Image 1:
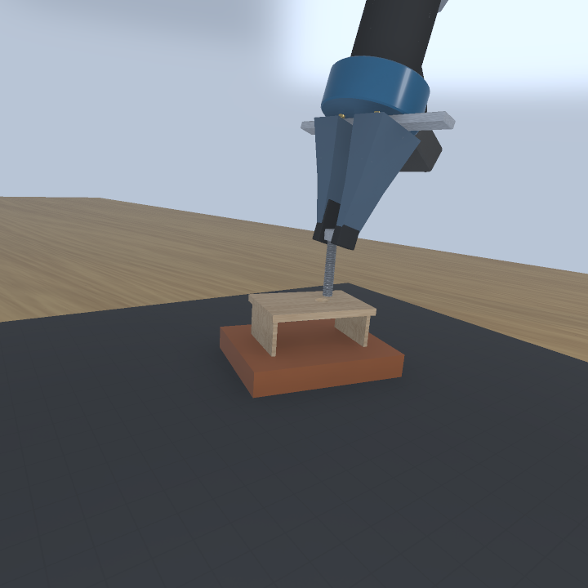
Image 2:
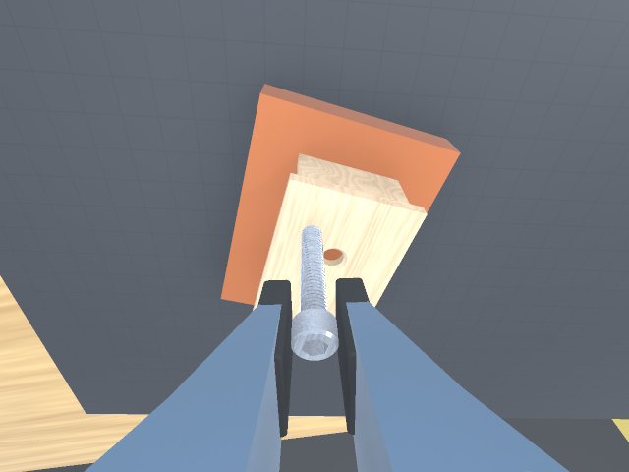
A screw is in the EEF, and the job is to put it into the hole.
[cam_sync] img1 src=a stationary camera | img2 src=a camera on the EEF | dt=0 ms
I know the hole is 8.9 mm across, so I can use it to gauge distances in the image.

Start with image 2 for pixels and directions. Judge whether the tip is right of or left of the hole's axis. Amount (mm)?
Left, 7.5 mm
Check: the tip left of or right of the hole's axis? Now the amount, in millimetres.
Left, 7.5 mm
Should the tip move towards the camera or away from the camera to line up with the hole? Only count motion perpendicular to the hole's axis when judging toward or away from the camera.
Away
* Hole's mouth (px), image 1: (322, 300)
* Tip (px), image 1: (327, 295)
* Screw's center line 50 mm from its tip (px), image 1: (333, 230)
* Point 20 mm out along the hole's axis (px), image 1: (325, 274)
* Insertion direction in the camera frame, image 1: [-0.07, 0.96, 0.26]
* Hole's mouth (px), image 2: (332, 259)
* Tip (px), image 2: (311, 233)
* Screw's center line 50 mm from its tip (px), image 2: (314, 344)
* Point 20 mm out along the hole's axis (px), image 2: (336, 295)
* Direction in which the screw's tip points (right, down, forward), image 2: [-0.02, -0.58, 0.82]
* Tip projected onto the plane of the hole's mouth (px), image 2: (311, 233)
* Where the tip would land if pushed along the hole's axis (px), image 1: (327, 295)
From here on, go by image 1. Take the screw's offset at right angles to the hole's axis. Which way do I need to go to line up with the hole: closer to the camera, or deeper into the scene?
Closer to the camera.
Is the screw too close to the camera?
No.
